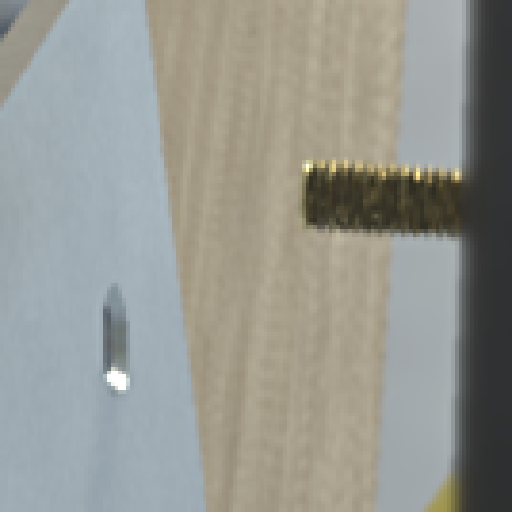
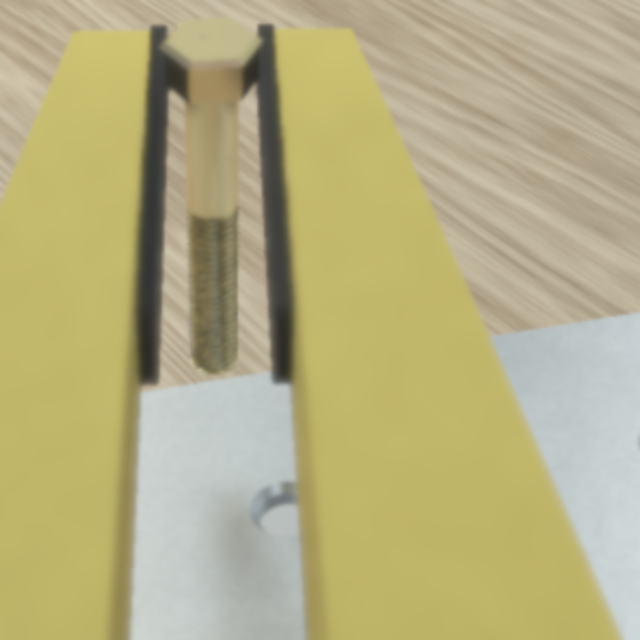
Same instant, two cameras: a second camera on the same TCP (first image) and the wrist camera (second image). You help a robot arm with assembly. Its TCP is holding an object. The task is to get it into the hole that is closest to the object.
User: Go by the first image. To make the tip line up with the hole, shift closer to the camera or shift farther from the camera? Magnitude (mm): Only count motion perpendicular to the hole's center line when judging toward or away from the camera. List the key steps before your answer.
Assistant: The first image: tip at (305, 194), hole at (115, 340)
The second image: tip at (214, 359), hole at (286, 508)
Let g be the gap along the axis, d the offset away from the first image's camera, and s the offset downward in the first image
s ≈ -8.9 mm
In the first image it looks 12.4 mm out along the axis: 0.98 g + 0.22 d + 0.01 s = 12.4
In the second image it looks 15.2 mm out along the axis: 0.69 g + 0.69 d - 0.24 s = 15.2
Solving: g = 11.0 mm, d = 8.0 mm
Answer: closer, 8.0 mm
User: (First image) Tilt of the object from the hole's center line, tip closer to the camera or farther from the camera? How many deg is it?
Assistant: farther, 2°
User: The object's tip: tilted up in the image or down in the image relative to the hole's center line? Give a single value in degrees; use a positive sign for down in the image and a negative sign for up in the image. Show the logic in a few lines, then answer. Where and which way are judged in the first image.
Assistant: Tip at (305, 194)
10 mm back along its center line: (455, 204)
If it were straight, that would be at (456, 188)
The difference has a component of 15.8 px down in the image
At about 14.97 px/mm, that's 15.8 / 14.97 = 1.1 mm
Its tail end leans asin(1.1 / 10) = 6° that way, so its tip points up in the image
Answer: -6
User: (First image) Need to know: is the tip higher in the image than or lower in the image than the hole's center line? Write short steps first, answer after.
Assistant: Tip at (305, 194), hole at (115, 340)
Gap along the axis ≈ 11.0 mm
Pushed straight in, it lands at (138, 201)
Its miss has a component of 137.8 px up in the image
Scale that way ≈ 15.46 px/mm
Offset = 137.8 / 15.46 = 8.9 mm
Answer: higher
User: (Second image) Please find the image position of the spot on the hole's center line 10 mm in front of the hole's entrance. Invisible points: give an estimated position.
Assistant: (278, 434)
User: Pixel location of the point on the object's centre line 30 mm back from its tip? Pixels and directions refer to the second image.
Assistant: (211, 116)
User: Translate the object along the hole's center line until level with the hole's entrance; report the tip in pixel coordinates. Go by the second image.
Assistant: (224, 438)
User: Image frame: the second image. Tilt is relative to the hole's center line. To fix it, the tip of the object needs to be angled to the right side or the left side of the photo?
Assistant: It needs to be angled to the right side.
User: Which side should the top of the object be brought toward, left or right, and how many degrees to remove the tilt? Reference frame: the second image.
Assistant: Left, 5°
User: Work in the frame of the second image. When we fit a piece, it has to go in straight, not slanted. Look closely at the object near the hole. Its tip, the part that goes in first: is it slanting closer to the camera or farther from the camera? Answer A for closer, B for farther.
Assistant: B
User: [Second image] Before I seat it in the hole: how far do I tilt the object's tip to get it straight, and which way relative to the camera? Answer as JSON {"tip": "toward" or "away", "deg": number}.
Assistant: {"tip": "toward", "deg": 4}
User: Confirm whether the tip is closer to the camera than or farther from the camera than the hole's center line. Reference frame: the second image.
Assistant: farther
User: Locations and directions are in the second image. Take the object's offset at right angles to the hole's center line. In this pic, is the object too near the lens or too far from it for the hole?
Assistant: Too far
